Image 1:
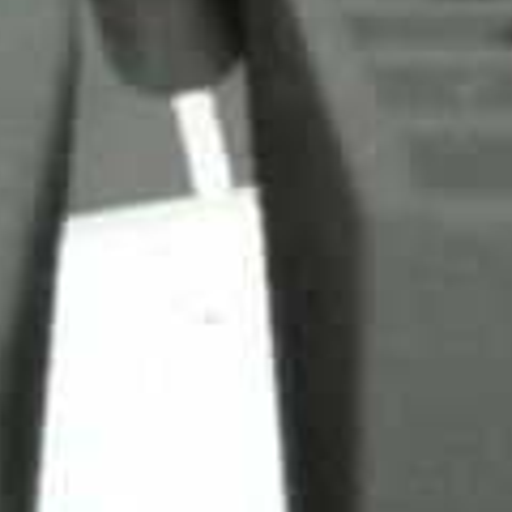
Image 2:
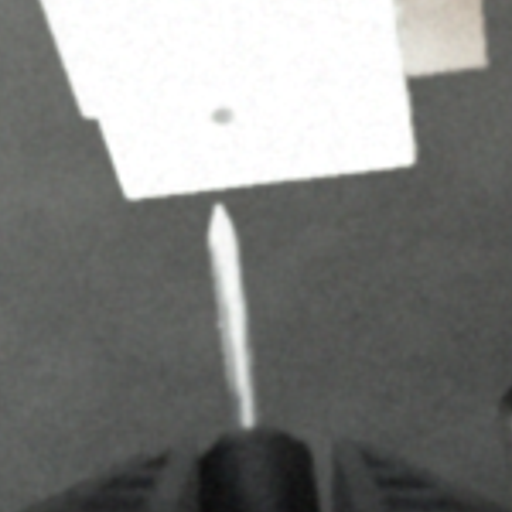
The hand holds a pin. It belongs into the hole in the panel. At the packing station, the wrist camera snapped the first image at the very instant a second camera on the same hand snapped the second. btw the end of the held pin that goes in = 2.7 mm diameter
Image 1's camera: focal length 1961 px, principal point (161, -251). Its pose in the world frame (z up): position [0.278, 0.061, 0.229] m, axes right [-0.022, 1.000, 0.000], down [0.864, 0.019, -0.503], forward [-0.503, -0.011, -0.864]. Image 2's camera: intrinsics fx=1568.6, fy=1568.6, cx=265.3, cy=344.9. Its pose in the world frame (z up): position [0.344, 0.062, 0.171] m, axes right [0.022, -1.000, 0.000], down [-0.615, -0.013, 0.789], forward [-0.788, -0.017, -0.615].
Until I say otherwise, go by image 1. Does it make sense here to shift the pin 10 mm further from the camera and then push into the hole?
No. That move goes the wrong way. Swing the pin's rear end 8° to the right and 9° nearer to the camera, pivoting on its tip. Shift the pin 10 mm nearer to the camera. Then push it straight in.
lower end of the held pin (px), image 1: (217, 206)
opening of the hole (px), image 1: (210, 330)
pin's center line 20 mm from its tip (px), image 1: (190, 93)
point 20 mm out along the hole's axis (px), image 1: (215, 266)
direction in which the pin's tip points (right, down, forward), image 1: [0.13, 0.63, 0.76]
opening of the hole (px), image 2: (223, 116)
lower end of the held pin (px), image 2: (217, 205)
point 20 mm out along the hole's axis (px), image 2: (219, 269)
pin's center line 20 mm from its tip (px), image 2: (241, 375)
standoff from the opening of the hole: 2 mm
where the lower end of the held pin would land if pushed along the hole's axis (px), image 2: (218, 187)
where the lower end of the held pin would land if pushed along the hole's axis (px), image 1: (217, 214)
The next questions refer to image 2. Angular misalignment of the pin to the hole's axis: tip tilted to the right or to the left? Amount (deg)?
left, 8°
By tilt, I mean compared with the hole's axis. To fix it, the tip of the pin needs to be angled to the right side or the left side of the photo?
It needs to be angled to the right side.
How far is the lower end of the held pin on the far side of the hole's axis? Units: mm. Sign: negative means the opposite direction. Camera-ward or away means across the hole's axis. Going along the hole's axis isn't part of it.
10
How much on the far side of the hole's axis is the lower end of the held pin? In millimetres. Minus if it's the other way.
10
